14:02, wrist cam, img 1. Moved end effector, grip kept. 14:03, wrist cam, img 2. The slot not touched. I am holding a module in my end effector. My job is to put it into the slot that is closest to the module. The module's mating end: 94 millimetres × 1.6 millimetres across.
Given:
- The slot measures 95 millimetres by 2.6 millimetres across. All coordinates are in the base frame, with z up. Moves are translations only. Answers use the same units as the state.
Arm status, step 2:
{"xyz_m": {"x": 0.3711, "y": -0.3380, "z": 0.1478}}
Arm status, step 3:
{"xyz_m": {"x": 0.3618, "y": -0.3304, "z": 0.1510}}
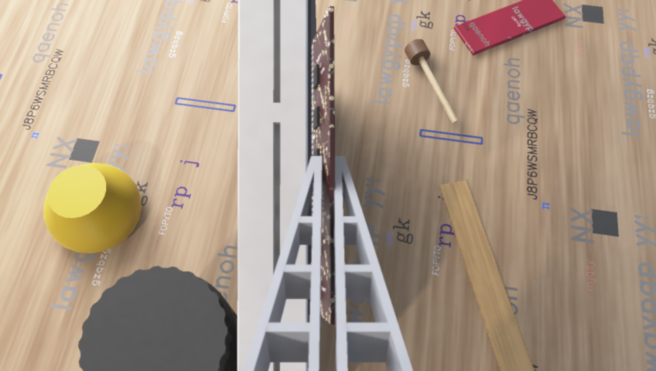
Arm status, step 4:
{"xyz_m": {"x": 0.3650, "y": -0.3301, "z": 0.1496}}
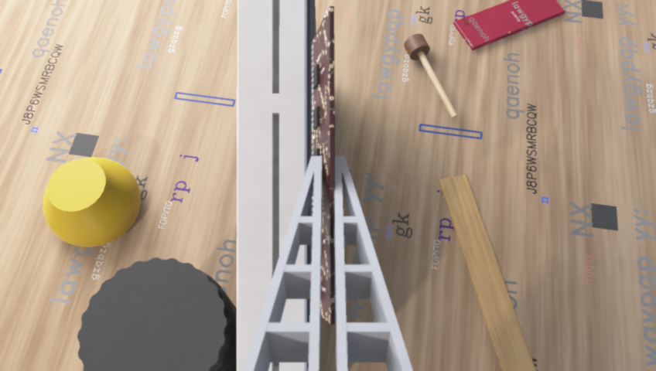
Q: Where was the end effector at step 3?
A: {"x": 0.3618, "y": -0.3304, "z": 0.1510}

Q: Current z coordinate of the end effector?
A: 0.1496
